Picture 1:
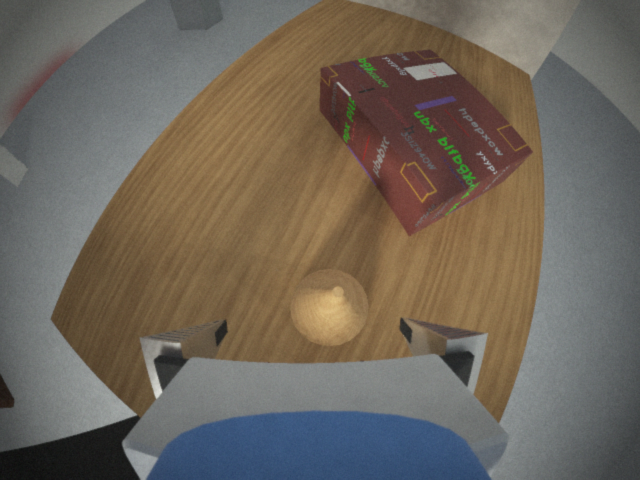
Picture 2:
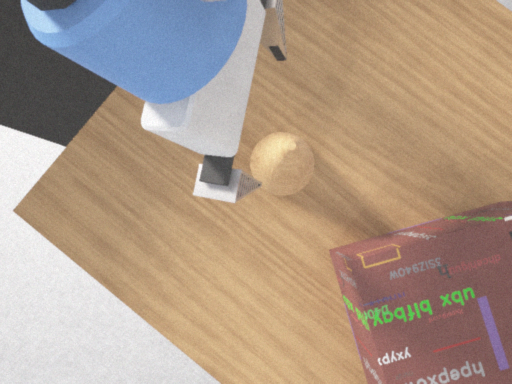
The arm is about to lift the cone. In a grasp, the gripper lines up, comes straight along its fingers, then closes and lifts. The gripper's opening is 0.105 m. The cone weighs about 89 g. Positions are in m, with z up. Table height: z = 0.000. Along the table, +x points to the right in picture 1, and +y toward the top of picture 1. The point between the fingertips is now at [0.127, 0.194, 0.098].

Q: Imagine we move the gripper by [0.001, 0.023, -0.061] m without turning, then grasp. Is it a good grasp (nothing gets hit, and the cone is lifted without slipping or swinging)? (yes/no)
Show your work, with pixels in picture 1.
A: Open fingertips: [251, 302] and [377, 300]
Their height above the table: 0.038 m
Way in: clear.
The fingers overlap it by 0.035 m from their tips.
Width at the pads: 0.046 m
Once gripped, the pads press on it about 25° from head-on.
Weight: about 89 g
Center of mass: [331, 304]
The pads can hold that.
Answer: yes
